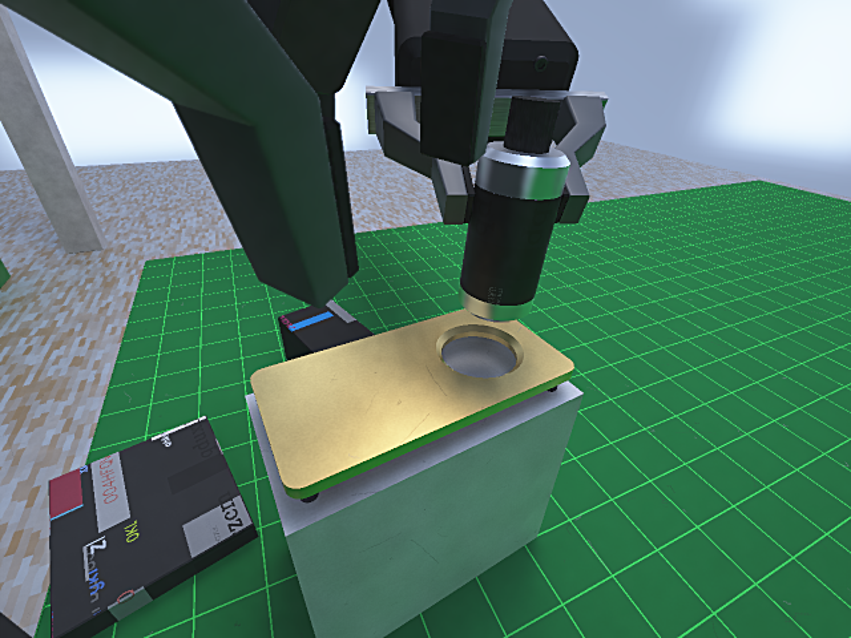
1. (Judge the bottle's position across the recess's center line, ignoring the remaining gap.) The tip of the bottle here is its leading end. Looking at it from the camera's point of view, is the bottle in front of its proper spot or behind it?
behind
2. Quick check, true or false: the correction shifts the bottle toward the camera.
True
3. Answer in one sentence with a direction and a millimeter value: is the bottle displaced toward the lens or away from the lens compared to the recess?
It is displaced 5.2 mm away from the lens.
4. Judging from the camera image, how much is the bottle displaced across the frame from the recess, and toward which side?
2.7 mm toward the right
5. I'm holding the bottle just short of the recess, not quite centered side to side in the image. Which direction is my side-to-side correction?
Leftward.
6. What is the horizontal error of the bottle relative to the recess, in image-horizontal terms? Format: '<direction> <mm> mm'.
right 2.7 mm
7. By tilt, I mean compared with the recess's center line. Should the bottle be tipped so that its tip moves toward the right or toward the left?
Its tip should move toward the right.
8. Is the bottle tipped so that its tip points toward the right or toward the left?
Its tip points toward the left.
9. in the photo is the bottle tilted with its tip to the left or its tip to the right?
left
